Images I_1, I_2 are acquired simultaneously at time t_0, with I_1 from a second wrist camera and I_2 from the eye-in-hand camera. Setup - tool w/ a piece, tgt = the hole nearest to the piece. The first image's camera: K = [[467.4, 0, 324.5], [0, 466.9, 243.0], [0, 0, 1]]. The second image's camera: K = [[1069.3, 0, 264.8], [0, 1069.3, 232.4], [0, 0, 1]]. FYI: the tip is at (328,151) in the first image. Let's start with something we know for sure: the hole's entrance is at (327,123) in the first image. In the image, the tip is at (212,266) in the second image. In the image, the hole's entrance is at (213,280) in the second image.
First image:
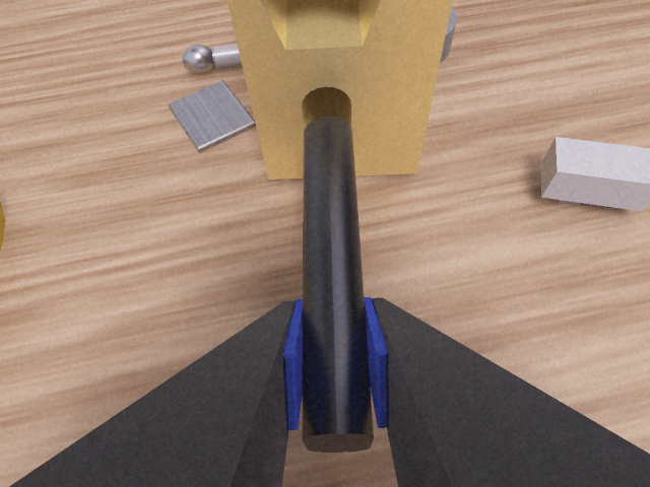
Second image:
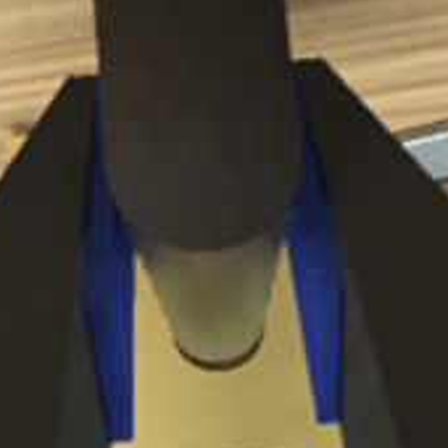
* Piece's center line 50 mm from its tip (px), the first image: (333,307)
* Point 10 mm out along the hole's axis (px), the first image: (328,148)
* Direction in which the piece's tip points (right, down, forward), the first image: [-0.02, -0.86, 0.51]
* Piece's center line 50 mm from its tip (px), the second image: (204,175)
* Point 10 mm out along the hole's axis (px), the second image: (213,268)
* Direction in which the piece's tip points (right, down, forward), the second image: [-0.03, 0.21, 0.98]
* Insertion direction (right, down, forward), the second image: [-0.03, 0.21, 0.98]
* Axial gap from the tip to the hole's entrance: 11.0 mm
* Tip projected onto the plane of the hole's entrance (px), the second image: (213,279)
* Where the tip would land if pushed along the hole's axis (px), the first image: (327,124)
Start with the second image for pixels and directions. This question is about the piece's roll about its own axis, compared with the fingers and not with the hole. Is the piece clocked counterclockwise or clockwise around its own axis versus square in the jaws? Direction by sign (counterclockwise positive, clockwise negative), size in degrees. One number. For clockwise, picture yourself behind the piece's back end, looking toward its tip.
0.6
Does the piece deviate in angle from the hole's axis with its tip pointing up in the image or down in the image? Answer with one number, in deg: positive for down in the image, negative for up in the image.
-0.1
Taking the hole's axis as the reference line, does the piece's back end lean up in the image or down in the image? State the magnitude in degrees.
Down, 0.1°
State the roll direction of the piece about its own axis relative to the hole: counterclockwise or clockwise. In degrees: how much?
0.0°
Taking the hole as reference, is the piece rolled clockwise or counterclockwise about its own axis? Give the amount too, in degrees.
0.0°
